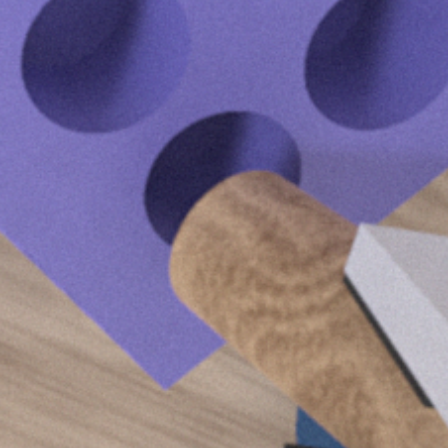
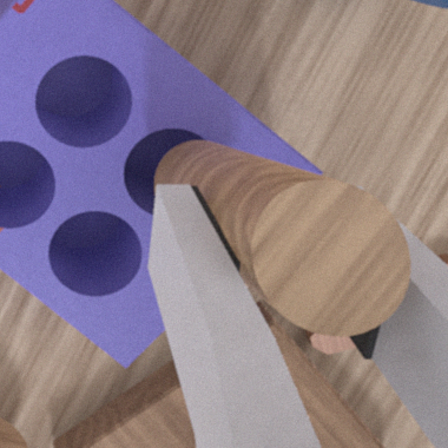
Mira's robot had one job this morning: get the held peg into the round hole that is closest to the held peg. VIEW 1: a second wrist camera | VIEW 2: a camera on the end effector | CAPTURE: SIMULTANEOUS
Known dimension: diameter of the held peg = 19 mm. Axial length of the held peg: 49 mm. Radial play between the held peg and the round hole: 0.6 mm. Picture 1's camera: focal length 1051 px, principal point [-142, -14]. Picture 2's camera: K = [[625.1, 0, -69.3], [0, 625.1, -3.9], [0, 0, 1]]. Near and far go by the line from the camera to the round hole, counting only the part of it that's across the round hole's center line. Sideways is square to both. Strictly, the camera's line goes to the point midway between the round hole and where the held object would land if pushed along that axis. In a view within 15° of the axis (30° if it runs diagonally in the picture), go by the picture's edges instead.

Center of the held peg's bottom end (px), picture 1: [234, 242]
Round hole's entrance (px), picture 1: [223, 185]
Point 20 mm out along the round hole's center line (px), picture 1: [309, 282]
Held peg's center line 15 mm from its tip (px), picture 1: [333, 317]
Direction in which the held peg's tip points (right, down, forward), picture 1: [-0.39, -0.32, 0.86]
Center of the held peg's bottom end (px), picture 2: [202, 187]
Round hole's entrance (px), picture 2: [171, 173]
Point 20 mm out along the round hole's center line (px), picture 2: [205, 220]
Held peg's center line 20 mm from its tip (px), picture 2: [240, 208]
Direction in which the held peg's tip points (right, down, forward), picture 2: [0.10, 0.12, 0.99]
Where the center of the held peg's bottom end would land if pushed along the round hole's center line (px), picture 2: [192, 175]
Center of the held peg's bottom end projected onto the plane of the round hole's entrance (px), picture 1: [212, 215]
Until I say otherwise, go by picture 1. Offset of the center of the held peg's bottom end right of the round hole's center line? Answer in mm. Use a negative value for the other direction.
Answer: -3.4
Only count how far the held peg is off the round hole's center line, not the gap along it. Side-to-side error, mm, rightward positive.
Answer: -3.4 mm
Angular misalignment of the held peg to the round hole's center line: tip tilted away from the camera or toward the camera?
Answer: Toward
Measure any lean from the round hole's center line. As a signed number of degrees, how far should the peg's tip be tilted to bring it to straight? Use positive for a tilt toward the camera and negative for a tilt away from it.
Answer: -11°
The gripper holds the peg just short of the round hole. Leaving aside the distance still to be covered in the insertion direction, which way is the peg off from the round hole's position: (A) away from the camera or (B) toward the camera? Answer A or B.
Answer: A
